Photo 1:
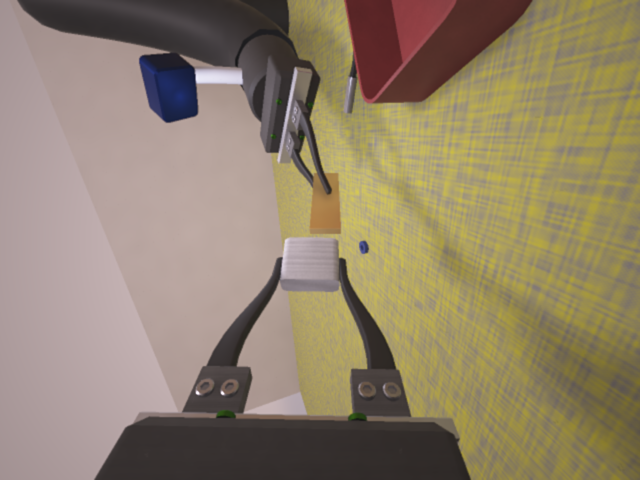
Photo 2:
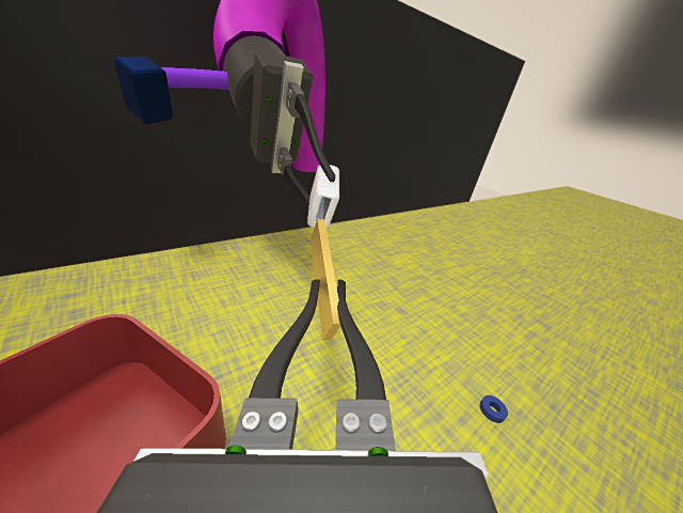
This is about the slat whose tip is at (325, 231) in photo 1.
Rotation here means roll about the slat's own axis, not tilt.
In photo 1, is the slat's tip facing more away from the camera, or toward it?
toward
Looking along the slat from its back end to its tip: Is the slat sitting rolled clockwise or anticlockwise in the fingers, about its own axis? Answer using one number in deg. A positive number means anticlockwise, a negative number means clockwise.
-18
